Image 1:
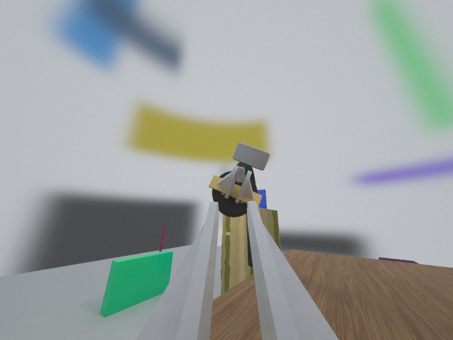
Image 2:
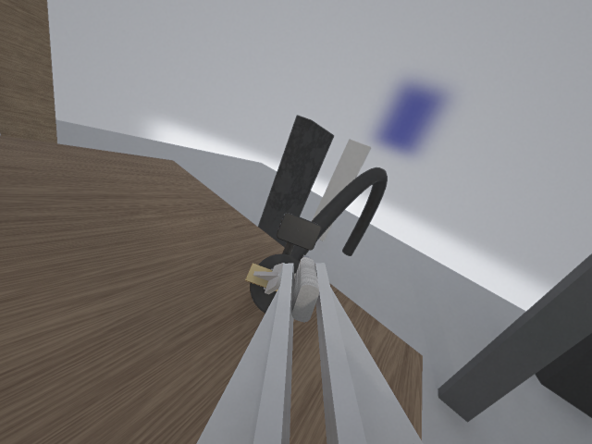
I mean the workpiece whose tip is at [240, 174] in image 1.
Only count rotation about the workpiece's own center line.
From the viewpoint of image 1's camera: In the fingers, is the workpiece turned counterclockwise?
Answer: Yes

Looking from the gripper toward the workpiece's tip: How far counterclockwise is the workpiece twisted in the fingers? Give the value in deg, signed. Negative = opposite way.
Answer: -19

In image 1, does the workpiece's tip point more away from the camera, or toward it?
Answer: Toward
